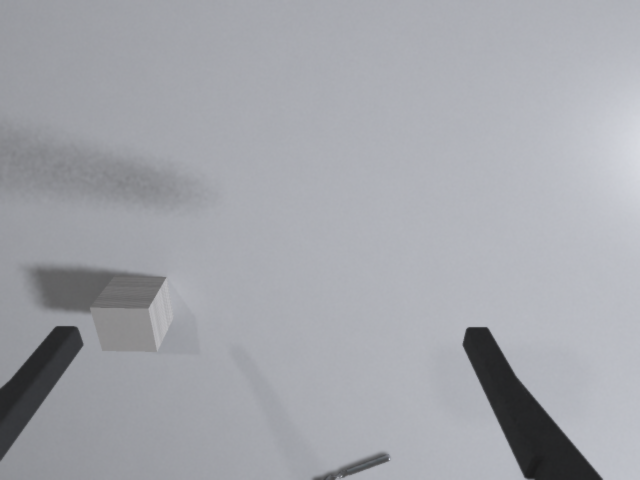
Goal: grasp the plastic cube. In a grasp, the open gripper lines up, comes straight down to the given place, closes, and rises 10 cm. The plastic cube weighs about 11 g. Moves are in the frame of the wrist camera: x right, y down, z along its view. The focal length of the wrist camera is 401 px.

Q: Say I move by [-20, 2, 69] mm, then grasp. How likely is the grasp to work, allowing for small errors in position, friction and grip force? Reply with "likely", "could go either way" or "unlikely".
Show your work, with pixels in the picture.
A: Open fingertips: [129, 303] and [366, 303]
Their height above the table: 4 mm
Way in: a finger hits the plastic cube at [111, 336].
Answer: unlikely
